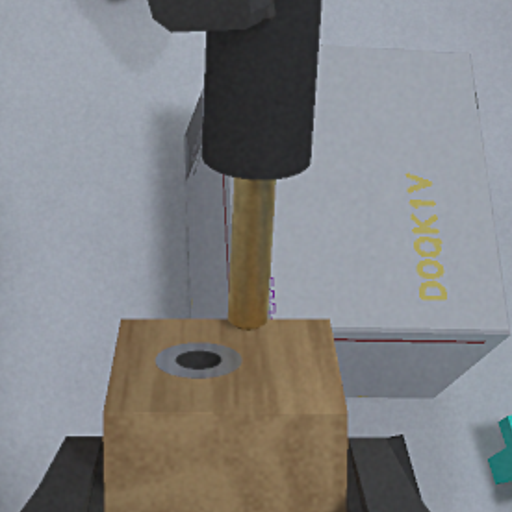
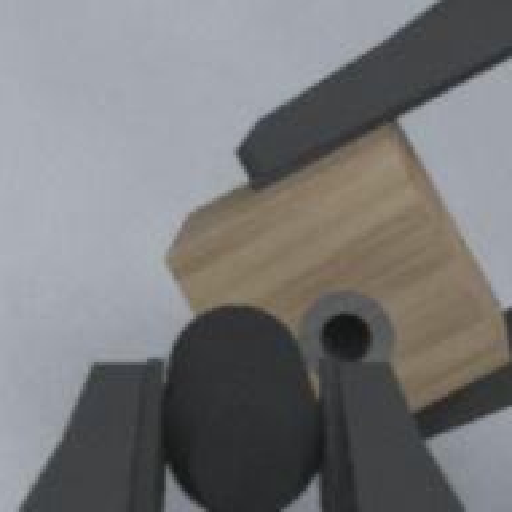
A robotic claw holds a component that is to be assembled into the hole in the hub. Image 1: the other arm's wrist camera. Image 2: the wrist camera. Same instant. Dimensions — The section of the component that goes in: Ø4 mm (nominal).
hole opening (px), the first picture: [198, 360]
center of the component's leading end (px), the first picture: [247, 323]
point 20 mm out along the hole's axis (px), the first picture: [197, 154]
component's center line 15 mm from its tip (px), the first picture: [254, 186]
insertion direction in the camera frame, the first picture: [0.00, 0.97, 0.24]
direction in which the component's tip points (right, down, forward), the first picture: [-0.04, 0.92, 0.38]
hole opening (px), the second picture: [345, 338]
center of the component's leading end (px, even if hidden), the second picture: [230, 336]
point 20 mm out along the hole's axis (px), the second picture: [337, 409]
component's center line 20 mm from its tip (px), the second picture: [236, 378]
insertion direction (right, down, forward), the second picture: [0.09, -0.04, 1.00]
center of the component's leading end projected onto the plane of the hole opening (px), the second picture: [231, 335]
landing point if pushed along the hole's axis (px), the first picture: [247, 326]
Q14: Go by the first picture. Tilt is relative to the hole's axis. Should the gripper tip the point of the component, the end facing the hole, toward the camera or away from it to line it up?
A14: Toward the camera
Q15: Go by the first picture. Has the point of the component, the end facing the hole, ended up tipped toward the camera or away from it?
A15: Away from it
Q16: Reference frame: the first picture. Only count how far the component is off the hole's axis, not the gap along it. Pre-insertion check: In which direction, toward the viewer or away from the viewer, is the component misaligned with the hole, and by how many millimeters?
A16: Away from the viewer, 8 mm
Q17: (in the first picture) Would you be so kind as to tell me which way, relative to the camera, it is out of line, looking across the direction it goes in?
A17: Away from the camera
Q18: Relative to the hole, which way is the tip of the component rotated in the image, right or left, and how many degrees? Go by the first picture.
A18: Left, 2 degrees
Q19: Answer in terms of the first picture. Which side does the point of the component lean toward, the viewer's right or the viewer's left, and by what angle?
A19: The viewer's left, 2°
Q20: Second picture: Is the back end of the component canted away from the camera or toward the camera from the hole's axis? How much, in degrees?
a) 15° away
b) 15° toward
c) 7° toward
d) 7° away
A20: c
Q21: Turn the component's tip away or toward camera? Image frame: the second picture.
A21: toward
